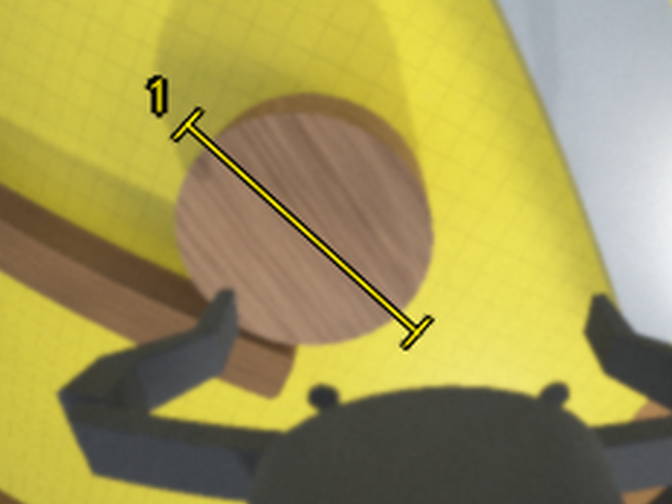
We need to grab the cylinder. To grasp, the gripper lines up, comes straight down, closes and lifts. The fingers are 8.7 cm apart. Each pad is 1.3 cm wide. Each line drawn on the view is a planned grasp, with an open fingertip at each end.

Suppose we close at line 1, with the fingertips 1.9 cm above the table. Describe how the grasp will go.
It's held firmly, and lifts cleanly.
